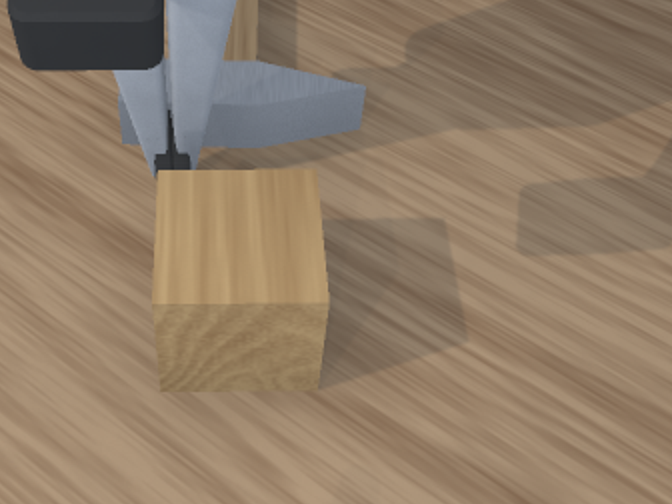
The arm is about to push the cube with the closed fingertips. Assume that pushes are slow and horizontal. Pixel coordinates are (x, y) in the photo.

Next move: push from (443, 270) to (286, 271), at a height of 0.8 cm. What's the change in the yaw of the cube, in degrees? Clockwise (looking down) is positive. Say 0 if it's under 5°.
-20
